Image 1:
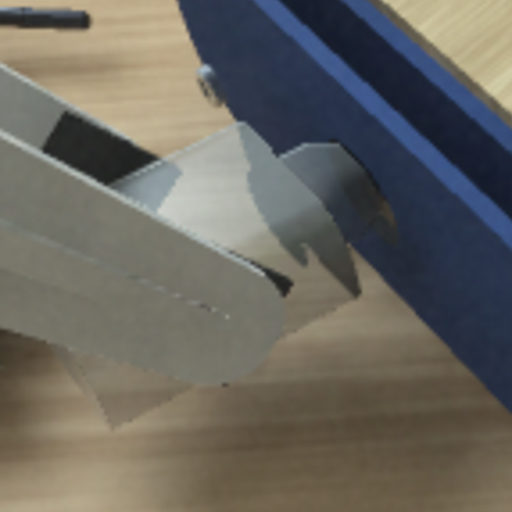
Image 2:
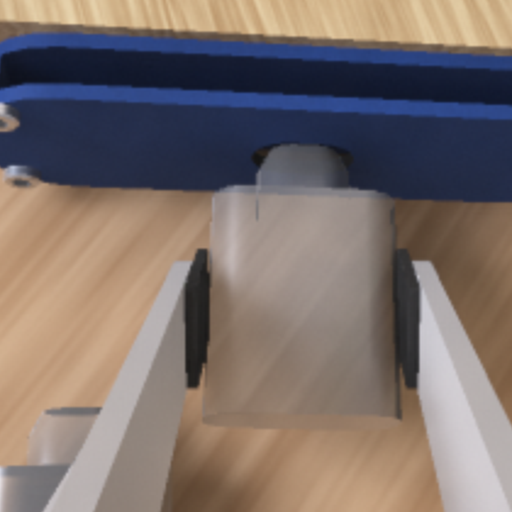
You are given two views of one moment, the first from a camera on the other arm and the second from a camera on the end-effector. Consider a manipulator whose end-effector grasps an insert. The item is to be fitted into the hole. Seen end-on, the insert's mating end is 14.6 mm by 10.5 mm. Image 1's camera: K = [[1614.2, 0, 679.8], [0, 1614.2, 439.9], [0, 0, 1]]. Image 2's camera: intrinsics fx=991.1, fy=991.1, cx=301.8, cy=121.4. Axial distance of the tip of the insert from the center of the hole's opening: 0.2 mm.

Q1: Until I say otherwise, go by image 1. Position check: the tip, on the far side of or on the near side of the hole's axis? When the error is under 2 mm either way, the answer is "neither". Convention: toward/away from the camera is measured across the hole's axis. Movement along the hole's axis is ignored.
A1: neither
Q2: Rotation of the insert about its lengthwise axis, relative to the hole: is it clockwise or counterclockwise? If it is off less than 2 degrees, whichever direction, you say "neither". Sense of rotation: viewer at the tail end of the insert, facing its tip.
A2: neither
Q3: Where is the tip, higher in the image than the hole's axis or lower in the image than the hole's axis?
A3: higher
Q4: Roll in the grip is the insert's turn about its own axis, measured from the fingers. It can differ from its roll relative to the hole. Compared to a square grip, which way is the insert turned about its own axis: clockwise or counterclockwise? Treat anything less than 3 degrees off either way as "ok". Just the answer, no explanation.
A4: clockwise
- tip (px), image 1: (357, 178)
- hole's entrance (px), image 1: (362, 192)
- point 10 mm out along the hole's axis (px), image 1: (293, 227)
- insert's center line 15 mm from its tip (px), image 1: (251, 233)
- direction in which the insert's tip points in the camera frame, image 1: [0.79, -0.50, 0.35]
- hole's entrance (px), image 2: (302, 159)
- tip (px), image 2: (303, 154)
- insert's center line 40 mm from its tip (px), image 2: (301, 411)
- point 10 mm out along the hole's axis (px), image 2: (302, 217)
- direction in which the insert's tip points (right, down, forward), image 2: [0.01, -0.91, 0.42]
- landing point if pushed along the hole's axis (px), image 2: (303, 153)
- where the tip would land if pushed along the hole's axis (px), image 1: (358, 177)
